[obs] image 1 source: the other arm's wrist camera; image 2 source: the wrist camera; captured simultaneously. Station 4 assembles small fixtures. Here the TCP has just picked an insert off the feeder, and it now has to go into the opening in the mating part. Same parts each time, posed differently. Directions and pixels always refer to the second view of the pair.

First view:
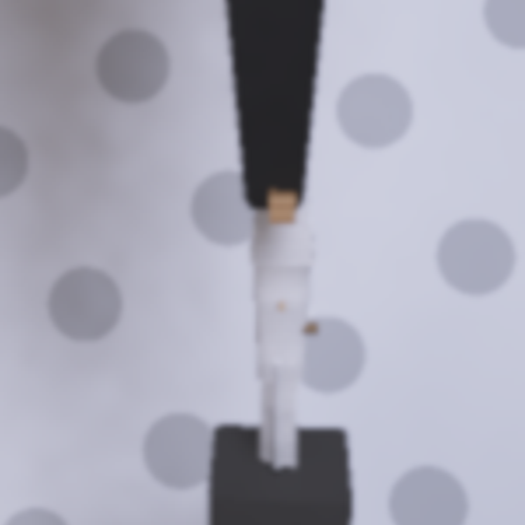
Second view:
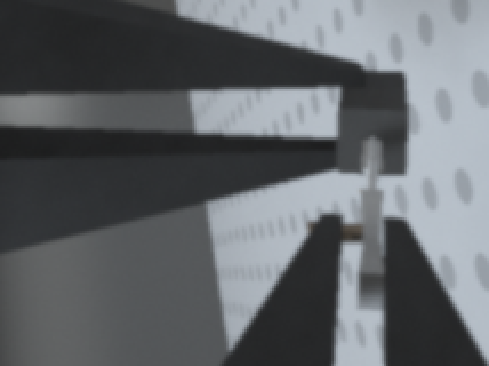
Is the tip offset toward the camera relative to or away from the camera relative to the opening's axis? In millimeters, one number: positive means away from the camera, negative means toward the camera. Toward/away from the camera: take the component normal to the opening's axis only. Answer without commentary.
0.0
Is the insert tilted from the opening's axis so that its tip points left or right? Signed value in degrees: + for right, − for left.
0.0
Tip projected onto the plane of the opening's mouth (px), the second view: [372, 142]
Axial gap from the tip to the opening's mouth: 0.1 mm

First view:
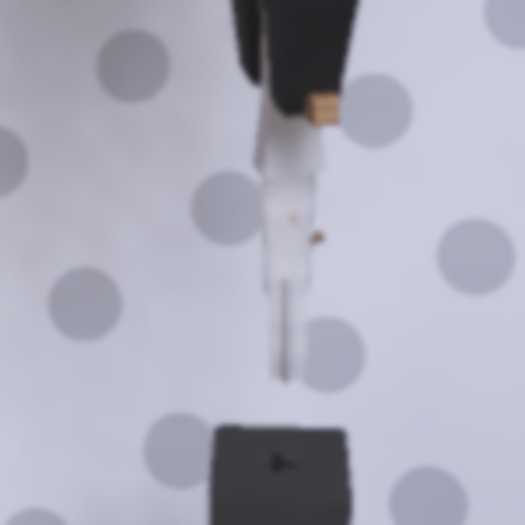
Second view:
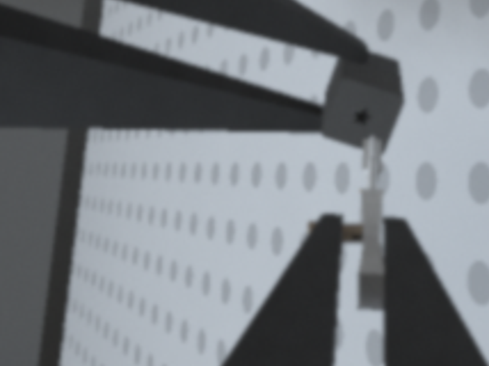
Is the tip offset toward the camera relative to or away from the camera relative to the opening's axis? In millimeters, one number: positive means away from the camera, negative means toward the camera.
1.5
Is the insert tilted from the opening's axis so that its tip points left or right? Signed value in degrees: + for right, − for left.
1.5
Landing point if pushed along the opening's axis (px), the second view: [371, 123]
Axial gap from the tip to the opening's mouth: 10.1 mm

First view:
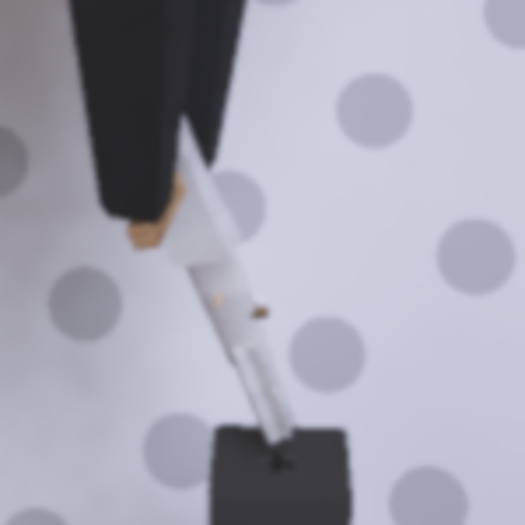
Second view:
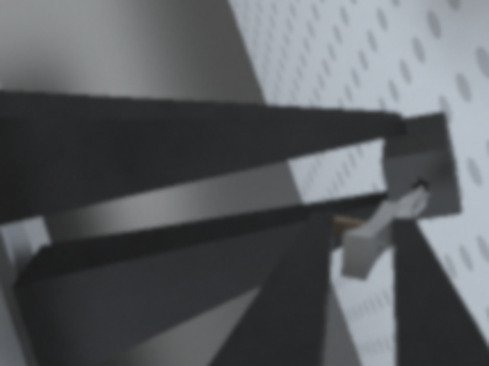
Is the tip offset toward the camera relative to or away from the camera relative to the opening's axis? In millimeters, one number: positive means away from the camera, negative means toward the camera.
0.0
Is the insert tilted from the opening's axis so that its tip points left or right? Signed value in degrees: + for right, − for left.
12.1
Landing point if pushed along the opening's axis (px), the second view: [421, 187]
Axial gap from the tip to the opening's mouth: 4.1 mm

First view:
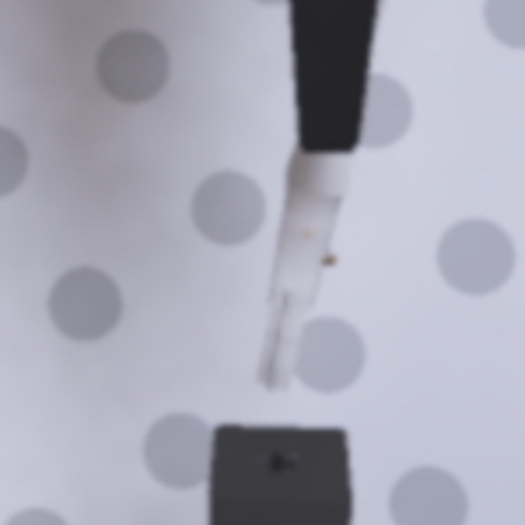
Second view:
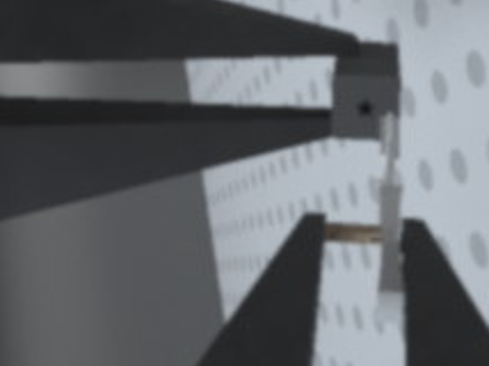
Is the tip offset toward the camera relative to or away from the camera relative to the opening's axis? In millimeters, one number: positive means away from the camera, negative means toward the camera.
-0.7
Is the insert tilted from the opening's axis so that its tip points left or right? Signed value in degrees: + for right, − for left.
0.9
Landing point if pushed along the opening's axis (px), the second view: [389, 106]
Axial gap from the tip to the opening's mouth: 7.3 mm

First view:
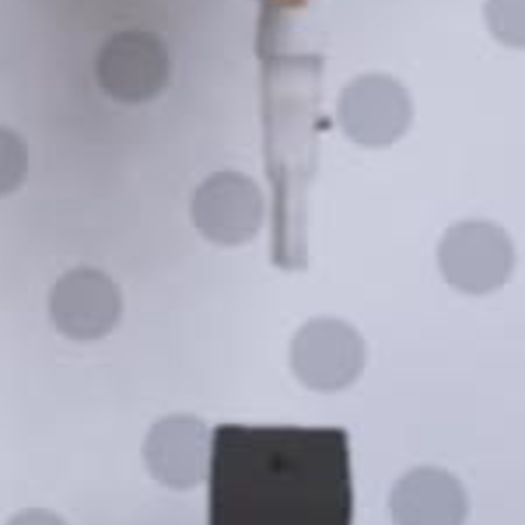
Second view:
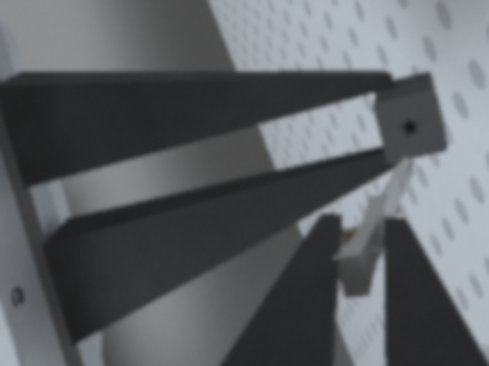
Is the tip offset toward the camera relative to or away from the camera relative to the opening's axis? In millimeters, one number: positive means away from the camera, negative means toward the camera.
1.3
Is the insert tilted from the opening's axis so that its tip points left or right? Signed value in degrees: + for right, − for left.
9.3
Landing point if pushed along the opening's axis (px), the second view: [408, 132]
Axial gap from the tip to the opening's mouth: 26.1 mm

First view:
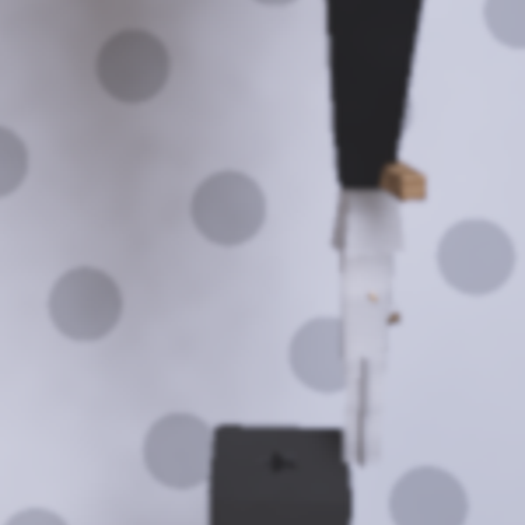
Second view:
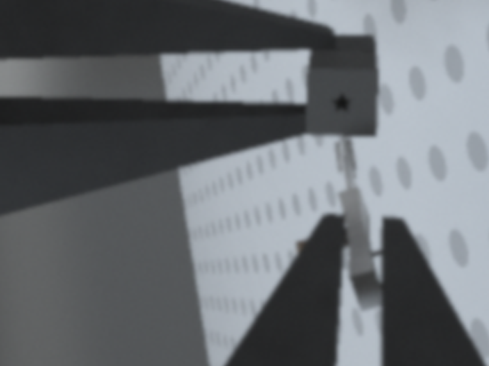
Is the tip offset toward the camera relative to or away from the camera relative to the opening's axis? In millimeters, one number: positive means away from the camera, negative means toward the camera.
9.7
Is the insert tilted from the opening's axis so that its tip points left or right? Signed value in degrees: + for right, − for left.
-4.8
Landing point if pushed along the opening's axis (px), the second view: [343, 142]
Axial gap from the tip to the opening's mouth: 0.3 mm
